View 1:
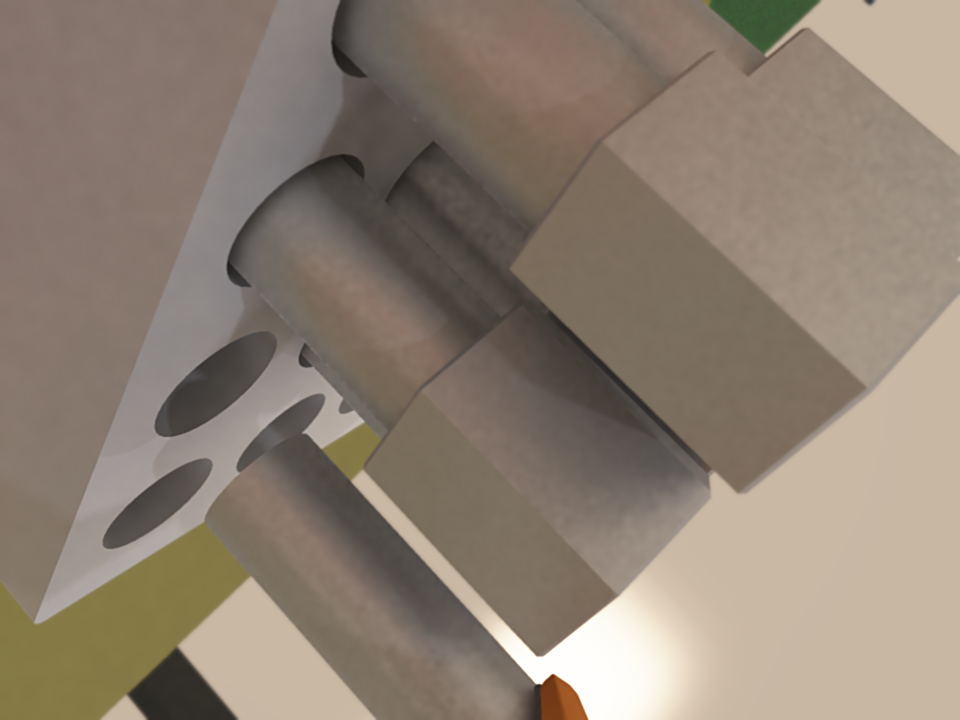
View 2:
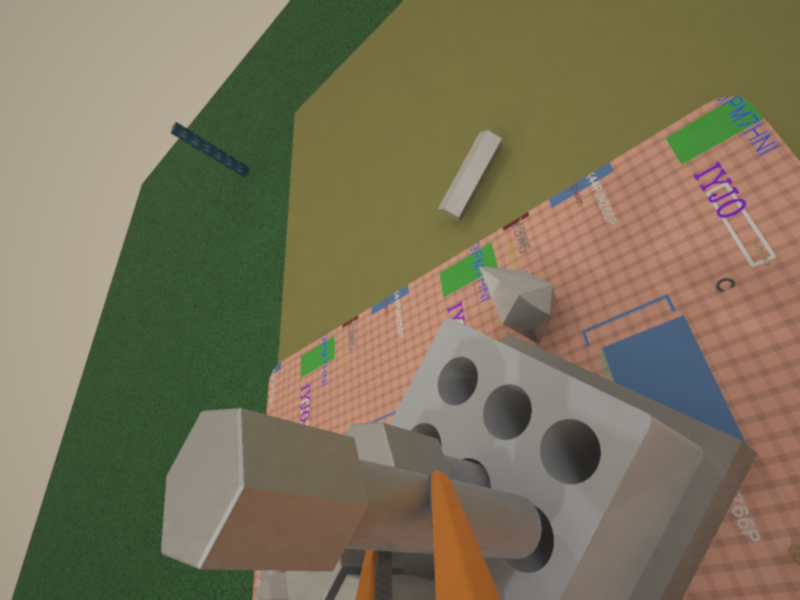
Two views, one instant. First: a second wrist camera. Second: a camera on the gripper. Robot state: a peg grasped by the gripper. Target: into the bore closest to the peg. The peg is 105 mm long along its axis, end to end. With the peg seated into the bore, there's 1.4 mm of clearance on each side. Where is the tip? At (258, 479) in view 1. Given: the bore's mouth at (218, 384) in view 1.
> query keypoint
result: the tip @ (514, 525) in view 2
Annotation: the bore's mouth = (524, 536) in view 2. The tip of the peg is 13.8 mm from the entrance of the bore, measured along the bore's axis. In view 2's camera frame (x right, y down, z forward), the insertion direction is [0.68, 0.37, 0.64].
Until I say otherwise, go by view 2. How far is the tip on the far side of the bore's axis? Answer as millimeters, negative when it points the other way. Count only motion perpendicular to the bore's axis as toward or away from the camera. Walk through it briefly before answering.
View 2: tip at (514, 525), bore at (524, 536)
View 1: tip at (258, 479), bore at (218, 384)
Let g be the gap along the axis, d the offset away from view 2's camera, and s the offset downward in view 2
s ≈ -2.9 mm
In view 2 it looks 3.1 mm out along the axis: 0.5 g + 0.87 d + 0.01 s = 3.1
In view 1 it looks 13.7 mm out along the axis: 0.94 g + 0.04 d - 0.34 s = 13.7
Solving: g = 13.7 mm, d = -4.3 mm
=> -4.3
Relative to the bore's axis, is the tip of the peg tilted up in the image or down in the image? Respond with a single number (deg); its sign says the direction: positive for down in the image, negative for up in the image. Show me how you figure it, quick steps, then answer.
Tip at (514, 525)
50 mm back along its center line: (407, 510)
If it were straight, that would be at (407, 510)
The difference has a component of 0.0 px up in the image
At about 4.39 px/mm, that's 0.0 / 4.39 = 0.0 mm
Its back end leans asin(0.0 / 50) = 0° that way
=> 0
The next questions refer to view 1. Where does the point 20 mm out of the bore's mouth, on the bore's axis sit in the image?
(310, 486)
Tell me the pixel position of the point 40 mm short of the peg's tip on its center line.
(452, 695)
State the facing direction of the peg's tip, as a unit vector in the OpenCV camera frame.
[-0.69, -0.70, 0.17]
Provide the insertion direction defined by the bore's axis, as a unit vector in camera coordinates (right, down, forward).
[-0.69, -0.70, 0.17]
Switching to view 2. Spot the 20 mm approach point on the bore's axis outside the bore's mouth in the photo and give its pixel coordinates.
(490, 532)
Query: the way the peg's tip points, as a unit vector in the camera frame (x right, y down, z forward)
[0.68, 0.37, 0.64]
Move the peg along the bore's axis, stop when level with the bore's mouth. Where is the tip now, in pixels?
(536, 528)
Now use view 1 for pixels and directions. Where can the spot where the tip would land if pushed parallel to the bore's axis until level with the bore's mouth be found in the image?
(196, 410)
